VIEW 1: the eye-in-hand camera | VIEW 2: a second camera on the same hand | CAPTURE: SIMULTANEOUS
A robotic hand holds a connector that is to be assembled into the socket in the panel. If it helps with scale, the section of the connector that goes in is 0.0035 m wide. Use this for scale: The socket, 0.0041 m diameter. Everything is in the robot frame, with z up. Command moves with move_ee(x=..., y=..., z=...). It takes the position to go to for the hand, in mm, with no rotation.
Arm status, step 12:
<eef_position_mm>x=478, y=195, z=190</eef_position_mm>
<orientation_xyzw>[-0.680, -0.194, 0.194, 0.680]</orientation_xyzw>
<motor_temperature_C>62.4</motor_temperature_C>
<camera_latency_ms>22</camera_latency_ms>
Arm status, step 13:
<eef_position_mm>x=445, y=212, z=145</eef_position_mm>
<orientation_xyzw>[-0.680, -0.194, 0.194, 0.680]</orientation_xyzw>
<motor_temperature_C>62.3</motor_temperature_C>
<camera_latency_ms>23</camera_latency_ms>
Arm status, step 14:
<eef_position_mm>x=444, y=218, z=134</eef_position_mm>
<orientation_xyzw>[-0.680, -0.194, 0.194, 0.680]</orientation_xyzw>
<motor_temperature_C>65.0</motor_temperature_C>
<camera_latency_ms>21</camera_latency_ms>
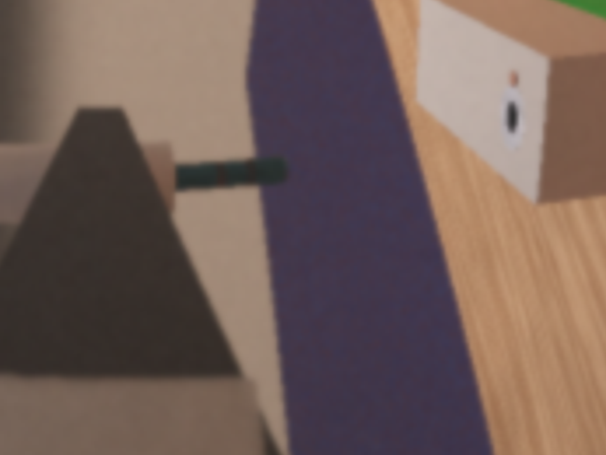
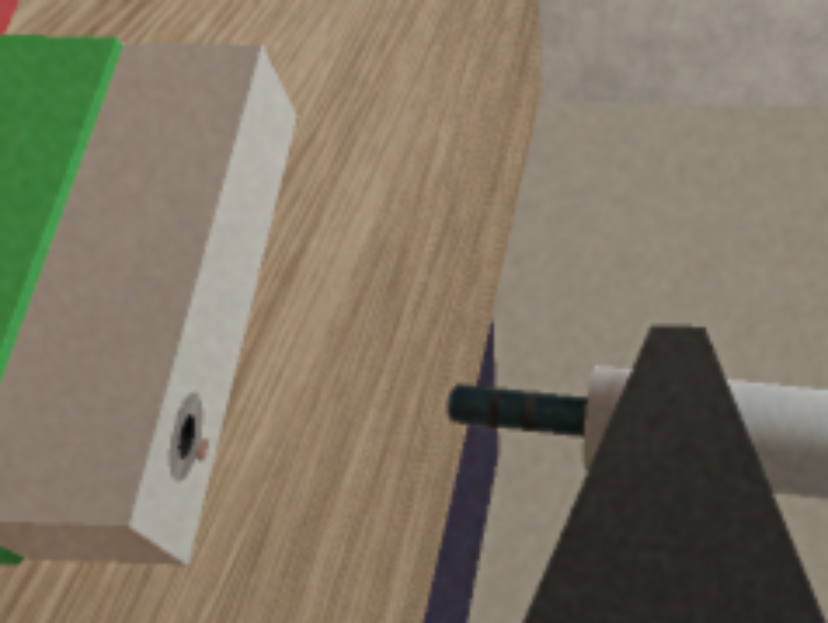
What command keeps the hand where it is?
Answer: move_ee(x=444, y=218, z=134)

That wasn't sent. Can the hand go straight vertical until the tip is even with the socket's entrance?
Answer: move_ee(x=444, y=218, z=107)

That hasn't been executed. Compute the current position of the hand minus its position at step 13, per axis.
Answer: x=-1, y=6, z=-11

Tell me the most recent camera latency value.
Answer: 21 ms
